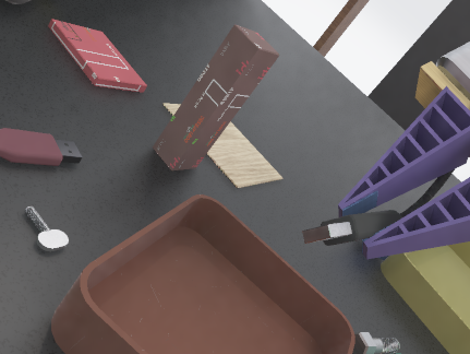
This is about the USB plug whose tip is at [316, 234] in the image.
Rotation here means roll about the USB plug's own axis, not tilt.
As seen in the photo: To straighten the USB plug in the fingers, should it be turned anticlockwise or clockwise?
anticlockwise
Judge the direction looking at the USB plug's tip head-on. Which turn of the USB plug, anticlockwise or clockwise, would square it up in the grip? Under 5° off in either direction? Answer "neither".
anticlockwise
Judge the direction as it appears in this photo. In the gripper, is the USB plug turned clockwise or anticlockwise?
clockwise
